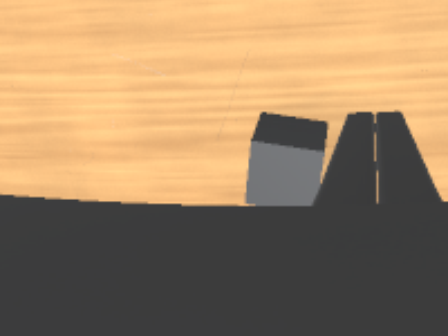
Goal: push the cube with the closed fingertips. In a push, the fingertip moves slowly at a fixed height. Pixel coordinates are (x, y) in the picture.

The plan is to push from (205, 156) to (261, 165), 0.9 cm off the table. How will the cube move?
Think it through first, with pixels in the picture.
In the picture, it goes mostly right.
The center of mass is at (287, 162). Projected to the push's height, it's at (288, 156).
The push's line passes below the center of mass.
Pushing right, below the center of mass, turns it counterclockwise.
Answer: It slides, and turns counterclockwise by about 15° (seen from above).
